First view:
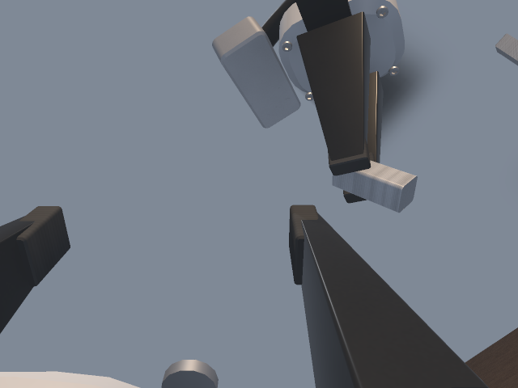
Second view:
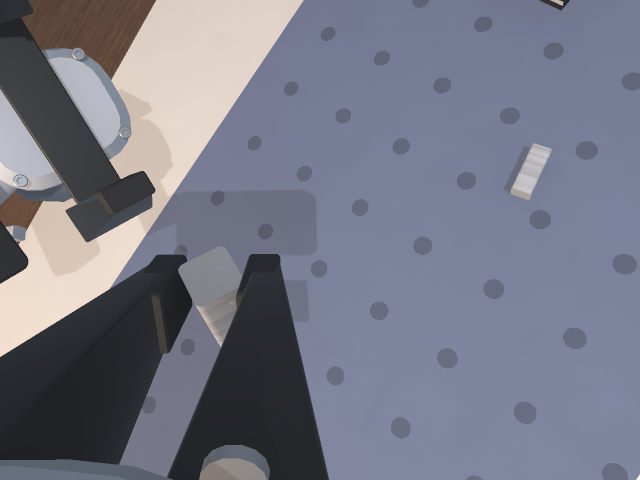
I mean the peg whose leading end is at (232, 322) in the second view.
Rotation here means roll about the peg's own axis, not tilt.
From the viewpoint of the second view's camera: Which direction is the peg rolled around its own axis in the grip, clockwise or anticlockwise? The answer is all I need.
Anticlockwise
